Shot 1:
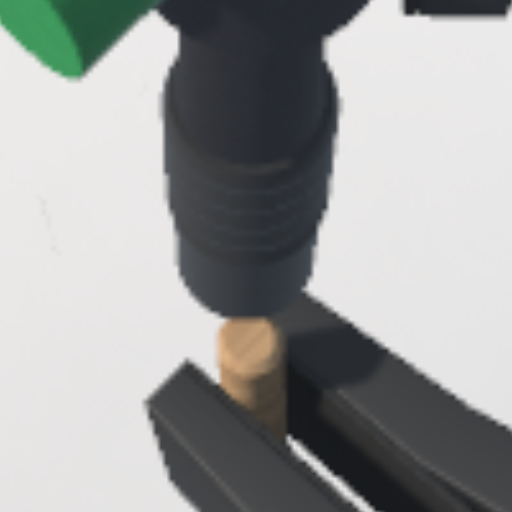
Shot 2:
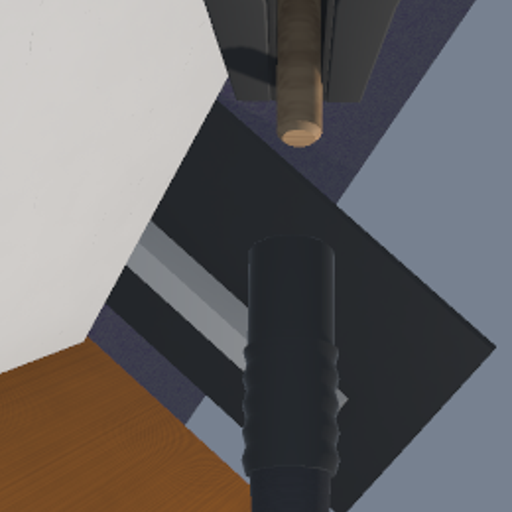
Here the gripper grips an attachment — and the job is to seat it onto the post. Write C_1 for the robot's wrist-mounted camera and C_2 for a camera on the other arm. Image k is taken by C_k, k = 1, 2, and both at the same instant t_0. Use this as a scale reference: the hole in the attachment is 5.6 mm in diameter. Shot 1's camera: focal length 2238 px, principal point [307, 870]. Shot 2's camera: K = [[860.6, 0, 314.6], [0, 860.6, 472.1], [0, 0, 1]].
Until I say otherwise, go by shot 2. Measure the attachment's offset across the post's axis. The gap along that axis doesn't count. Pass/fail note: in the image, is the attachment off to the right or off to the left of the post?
Off to the left
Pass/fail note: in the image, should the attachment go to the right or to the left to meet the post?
To the right
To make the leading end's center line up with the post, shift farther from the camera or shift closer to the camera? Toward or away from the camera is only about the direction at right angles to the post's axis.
Closer
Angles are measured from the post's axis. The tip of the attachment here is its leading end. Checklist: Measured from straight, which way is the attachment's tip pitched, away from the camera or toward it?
The tip is pitched 3.0° away from the camera.
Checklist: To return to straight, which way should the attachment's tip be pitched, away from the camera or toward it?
The tip should be pitched 3.0° toward the camera.
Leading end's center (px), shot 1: [245, 255]
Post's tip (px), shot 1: [250, 340]
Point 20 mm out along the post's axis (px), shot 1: [242, 230]
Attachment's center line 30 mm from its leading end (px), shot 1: [252, 58]
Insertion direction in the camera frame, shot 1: [0.00, 0.13, 0.99]
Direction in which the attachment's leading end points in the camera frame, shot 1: [-0.04, 0.10, 0.99]
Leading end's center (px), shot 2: [291, 252]
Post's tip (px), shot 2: [298, 138]
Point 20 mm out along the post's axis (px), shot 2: [298, 307]
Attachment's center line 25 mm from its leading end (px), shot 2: [290, 470]
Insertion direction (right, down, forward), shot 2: [0.00, -0.99, 0.14]
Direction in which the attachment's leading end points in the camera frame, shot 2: [0.00, -0.98, 0.19]
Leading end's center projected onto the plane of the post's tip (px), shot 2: [291, 141]
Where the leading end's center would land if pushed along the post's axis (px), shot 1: [250, 326]
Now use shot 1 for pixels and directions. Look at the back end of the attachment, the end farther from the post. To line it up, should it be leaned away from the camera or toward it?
Away
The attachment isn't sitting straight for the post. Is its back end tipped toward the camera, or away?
Toward
